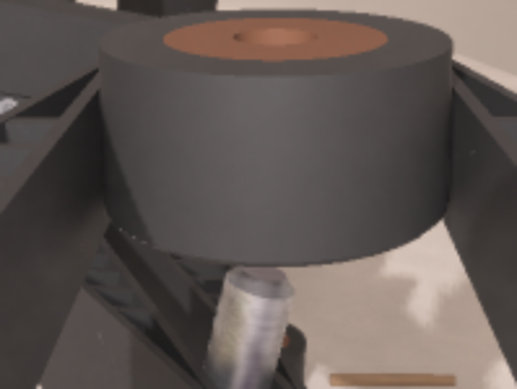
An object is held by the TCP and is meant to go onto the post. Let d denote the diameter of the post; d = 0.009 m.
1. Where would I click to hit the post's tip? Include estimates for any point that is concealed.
(263, 271)

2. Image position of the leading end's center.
(275, 197)

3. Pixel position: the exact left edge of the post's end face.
(240, 265)

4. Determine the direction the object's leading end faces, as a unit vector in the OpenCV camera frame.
[0.01, 0.99, 0.15]

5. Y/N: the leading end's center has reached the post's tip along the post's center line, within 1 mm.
No

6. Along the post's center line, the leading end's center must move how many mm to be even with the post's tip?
11 mm

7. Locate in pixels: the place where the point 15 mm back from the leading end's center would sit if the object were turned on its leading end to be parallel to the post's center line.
(306, 78)

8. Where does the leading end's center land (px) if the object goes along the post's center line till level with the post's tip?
(254, 281)

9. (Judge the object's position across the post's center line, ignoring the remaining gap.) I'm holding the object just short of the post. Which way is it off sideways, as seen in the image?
Left.

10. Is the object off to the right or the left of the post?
It's off to the left.

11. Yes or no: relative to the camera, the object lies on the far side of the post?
No

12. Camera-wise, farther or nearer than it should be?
Nearer

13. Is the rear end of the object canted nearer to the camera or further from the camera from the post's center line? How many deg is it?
Nearer, 5 degrees

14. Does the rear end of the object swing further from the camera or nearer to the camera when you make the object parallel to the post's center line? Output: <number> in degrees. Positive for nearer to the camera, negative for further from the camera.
-5

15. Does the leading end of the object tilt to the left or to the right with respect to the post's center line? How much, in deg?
Right, 14 degrees

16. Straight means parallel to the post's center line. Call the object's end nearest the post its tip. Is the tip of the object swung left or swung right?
It's swung right.
